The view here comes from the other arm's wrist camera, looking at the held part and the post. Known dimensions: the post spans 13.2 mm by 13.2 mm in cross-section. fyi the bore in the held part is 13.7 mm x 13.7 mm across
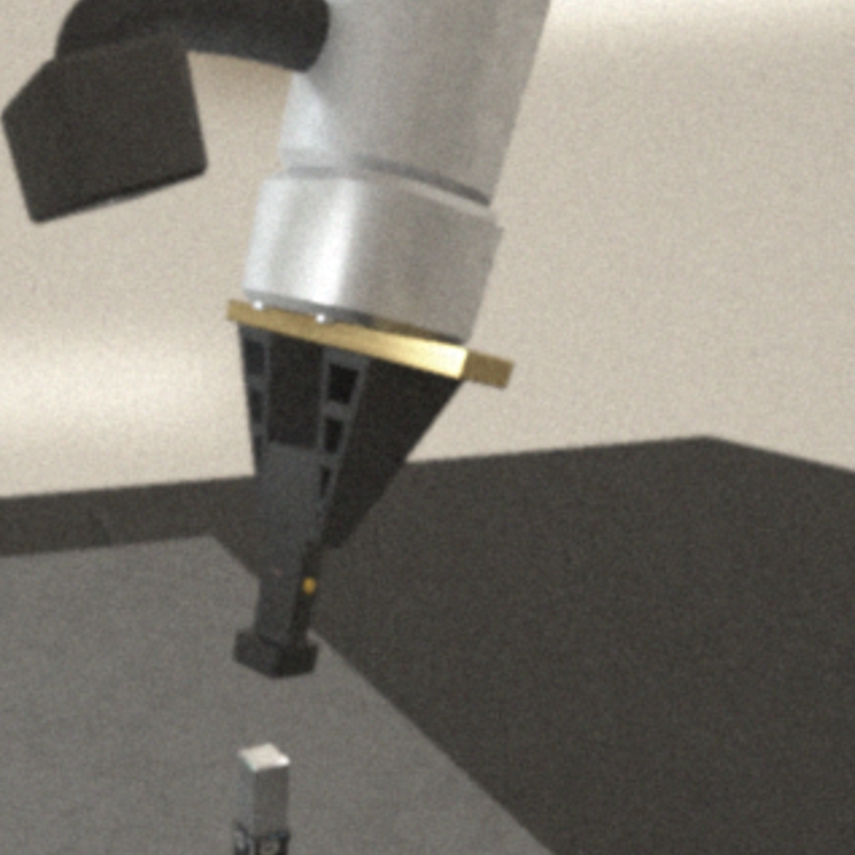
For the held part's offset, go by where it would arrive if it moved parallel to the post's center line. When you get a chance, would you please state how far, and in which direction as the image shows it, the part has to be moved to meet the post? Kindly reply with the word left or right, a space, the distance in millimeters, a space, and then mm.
left 3 mm

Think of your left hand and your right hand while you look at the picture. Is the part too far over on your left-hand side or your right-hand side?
It's too far over on the right-hand side.

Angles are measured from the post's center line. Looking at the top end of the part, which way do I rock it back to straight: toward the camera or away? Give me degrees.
Toward the camera, 5.9°

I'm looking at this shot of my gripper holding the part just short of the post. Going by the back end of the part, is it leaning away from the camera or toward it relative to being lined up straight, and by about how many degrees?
Away from the camera, 5.9°

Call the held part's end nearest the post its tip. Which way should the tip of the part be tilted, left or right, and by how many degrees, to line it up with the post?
Right, 9.6 degrees

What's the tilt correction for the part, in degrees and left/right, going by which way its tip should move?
9.6° right

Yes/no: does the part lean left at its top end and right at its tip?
no
